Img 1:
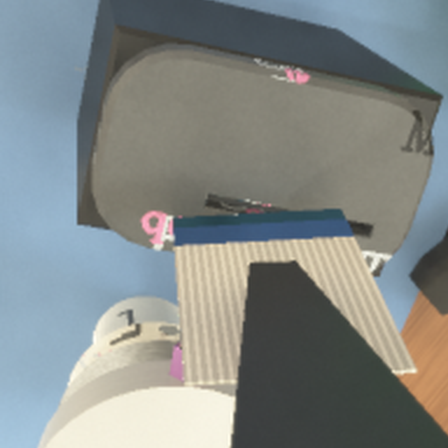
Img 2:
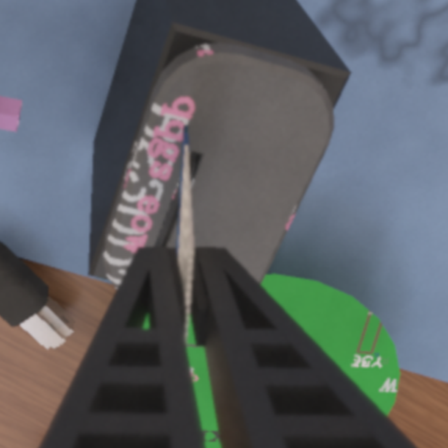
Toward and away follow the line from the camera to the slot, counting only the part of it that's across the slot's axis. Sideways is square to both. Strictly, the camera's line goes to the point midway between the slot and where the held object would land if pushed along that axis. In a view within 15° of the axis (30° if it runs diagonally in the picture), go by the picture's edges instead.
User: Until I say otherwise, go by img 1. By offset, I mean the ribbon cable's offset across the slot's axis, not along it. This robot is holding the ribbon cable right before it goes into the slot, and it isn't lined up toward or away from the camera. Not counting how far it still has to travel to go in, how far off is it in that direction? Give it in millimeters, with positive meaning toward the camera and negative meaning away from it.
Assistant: +4.1 mm

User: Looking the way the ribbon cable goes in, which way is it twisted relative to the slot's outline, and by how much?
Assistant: Counterclockwise, 16°

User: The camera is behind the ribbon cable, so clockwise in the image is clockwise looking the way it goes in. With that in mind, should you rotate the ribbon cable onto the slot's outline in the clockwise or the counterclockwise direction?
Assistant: Rotate it in the clockwise direction.

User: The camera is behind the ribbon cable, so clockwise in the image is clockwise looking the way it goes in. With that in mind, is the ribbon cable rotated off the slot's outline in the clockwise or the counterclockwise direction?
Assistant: It's rotated off in the counterclockwise direction.

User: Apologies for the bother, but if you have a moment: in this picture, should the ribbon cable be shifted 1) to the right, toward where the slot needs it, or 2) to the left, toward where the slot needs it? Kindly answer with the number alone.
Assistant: 1

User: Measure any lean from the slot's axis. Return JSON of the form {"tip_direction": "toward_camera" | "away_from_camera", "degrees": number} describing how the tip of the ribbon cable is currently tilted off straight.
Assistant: {"tip_direction": "toward_camera", "degrees": 2}

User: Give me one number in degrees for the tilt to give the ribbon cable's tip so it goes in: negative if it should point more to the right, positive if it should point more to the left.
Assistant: +5°

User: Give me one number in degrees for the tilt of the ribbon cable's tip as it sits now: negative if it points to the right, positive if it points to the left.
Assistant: -5°
